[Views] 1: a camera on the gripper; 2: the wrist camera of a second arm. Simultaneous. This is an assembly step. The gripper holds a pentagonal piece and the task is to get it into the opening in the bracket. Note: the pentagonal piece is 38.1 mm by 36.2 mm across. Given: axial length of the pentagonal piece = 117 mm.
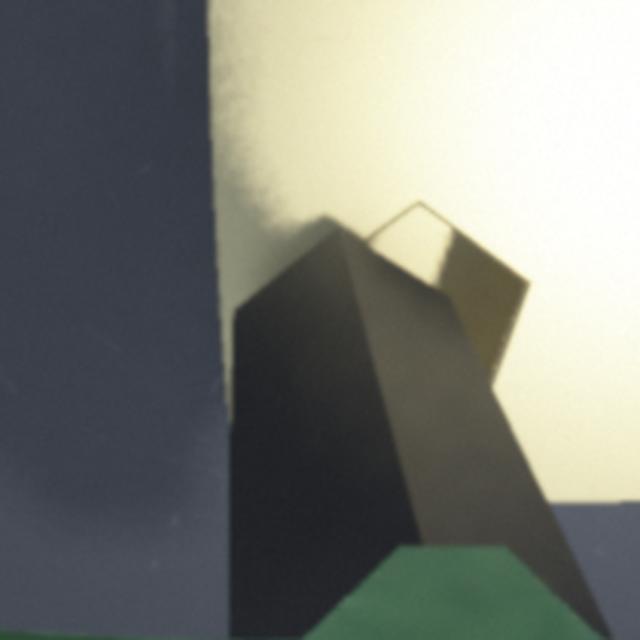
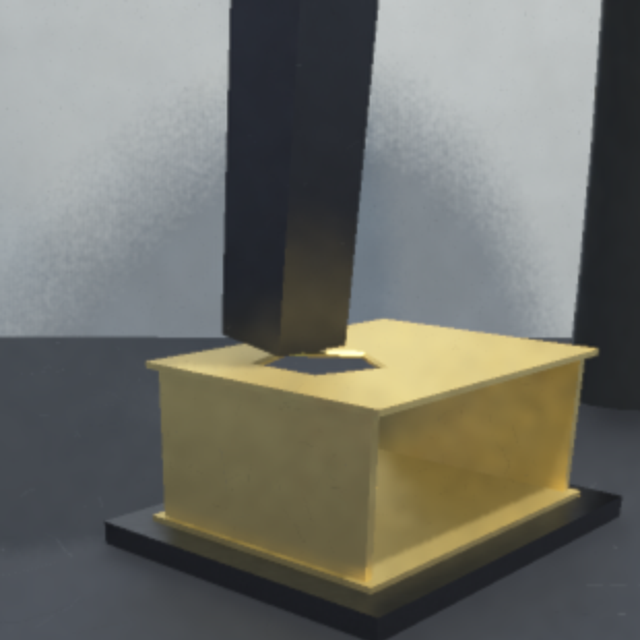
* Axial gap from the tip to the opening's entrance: 0.69 cm
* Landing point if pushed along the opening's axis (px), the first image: (345, 322)
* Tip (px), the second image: (285, 333)
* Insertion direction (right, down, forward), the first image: [-0.02, -0.36, 0.93]
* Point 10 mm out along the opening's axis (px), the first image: (418, 333)
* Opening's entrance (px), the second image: (320, 361)

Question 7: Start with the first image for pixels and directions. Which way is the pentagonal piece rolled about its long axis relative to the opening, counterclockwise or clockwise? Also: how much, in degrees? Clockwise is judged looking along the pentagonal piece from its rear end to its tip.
Counterclockwise, 1 degree

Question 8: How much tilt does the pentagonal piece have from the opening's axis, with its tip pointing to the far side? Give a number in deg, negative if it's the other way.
-5
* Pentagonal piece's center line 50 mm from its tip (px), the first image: (376, 489)
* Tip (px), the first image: (342, 334)
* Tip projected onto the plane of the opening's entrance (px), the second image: (285, 355)

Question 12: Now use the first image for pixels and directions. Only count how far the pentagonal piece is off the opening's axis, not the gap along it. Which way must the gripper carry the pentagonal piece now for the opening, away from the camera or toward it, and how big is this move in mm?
Toward the camera, 3.3 mm.
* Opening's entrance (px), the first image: (418, 316)

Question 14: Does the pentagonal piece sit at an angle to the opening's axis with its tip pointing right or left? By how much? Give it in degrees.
Left, 11 degrees

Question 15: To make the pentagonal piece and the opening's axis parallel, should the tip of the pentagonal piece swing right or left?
Right
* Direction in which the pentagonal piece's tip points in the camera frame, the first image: [-0.19, -0.46, 0.87]
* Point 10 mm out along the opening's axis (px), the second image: (321, 327)
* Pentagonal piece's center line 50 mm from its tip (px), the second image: (296, 160)

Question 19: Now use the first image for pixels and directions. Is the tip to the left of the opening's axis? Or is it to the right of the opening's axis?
Left

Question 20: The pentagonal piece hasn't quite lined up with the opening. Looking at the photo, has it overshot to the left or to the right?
It has overshot to the left.
